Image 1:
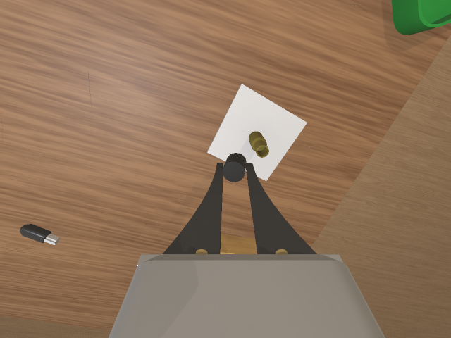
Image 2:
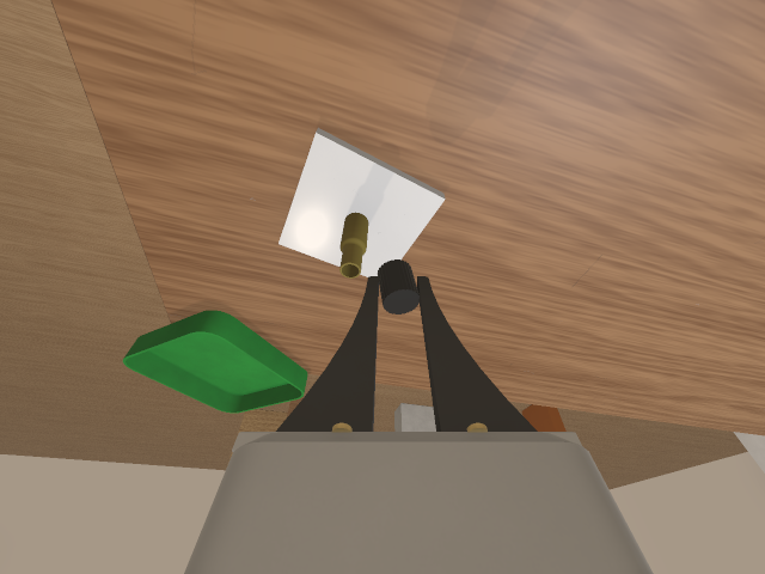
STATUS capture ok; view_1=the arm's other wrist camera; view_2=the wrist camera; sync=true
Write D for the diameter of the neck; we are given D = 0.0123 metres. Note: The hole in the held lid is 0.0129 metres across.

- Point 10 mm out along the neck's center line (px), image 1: (264, 155)
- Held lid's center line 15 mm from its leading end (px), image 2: (399, 292)
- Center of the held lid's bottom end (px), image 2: (394, 272)
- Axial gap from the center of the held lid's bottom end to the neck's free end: 8.9 mm
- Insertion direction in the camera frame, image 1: [0.00, -0.42, 0.91]

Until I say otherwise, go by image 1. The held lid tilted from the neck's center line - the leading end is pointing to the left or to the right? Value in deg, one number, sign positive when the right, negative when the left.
8

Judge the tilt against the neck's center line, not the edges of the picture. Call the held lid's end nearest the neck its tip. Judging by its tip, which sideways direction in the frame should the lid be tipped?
Left
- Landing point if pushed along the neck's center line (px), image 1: (235, 158)
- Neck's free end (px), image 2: (350, 271)
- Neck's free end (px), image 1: (262, 151)
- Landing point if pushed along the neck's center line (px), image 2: (394, 261)

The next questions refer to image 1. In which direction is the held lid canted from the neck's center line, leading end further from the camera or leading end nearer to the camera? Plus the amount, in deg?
3° further

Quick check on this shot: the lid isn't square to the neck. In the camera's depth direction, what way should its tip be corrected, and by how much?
Toward the camera, 3°
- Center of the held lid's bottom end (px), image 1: (236, 162)
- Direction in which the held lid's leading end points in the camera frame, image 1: [0.14, -0.41, 0.90]
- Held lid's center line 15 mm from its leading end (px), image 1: (234, 168)
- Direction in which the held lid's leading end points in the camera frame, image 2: [-0.14, -0.72, 0.68]
